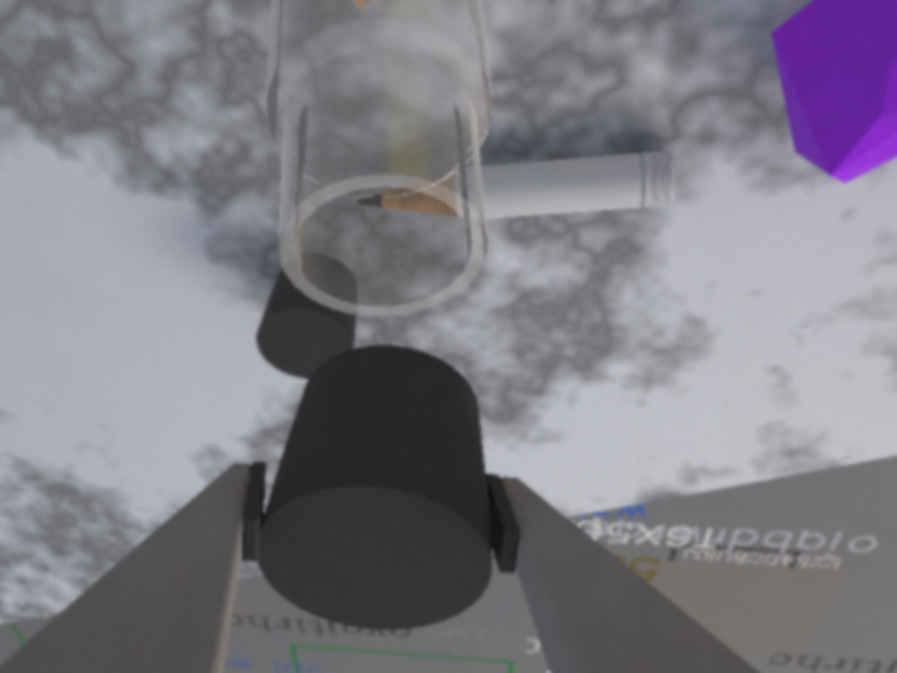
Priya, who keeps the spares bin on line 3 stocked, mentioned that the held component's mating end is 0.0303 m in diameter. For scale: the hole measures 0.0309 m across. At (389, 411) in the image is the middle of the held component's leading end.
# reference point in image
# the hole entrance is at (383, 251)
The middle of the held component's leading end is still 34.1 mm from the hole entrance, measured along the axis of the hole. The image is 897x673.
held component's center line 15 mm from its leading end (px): (381, 484)
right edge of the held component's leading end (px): (479, 415)
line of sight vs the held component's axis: 45 degrees
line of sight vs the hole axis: 49 degrees
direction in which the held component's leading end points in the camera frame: [0.10, -0.72, 0.69]
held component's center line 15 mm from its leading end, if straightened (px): (392, 497)
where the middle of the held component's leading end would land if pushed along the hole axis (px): (384, 245)

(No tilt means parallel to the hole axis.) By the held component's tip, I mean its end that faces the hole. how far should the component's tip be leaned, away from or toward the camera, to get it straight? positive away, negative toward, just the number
-13°

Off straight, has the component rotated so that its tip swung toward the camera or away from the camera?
Away from the camera

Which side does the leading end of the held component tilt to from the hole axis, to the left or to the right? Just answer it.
right

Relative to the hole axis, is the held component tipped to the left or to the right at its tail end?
left

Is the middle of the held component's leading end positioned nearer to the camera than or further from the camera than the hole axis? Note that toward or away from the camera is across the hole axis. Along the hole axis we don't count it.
nearer

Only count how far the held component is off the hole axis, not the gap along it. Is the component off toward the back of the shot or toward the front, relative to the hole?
Toward the front
